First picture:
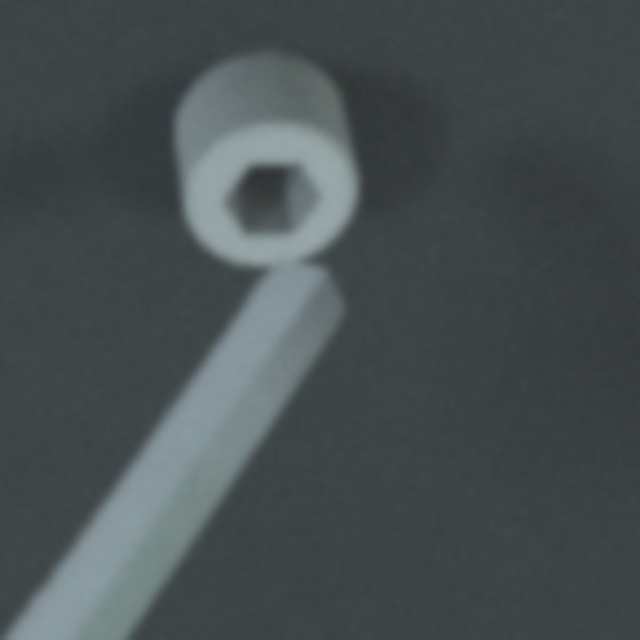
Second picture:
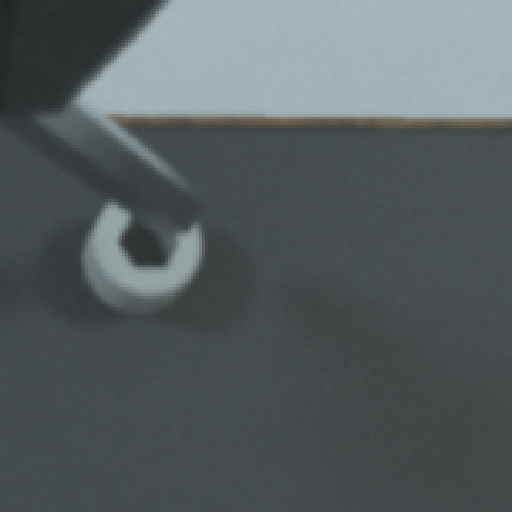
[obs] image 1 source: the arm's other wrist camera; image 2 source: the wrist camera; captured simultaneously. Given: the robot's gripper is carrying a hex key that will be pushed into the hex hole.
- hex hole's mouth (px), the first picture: (272, 199)
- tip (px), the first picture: (303, 294)
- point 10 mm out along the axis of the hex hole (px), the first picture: (289, 299)
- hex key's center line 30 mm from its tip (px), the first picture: (89, 604)
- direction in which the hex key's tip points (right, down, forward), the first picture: [0.46, -0.65, 0.60]
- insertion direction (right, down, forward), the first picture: [-0.03, -0.73, 0.68]
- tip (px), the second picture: (174, 210)
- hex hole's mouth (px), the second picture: (148, 242)
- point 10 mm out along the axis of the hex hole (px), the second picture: (166, 215)
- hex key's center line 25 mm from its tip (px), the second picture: (76, 135)
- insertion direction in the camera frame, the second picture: [-0.03, 0.36, 0.93]
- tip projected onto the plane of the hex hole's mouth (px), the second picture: (156, 237)
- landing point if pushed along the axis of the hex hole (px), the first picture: (285, 193)
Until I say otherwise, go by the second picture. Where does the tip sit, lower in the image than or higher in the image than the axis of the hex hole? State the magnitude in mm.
higher, 0.4 mm
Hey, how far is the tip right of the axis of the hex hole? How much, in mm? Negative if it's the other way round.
+0.8
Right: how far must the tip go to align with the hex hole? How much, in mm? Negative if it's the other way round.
-0.8
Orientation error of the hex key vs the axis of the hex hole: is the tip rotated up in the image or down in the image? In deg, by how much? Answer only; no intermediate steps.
down, 1 degree
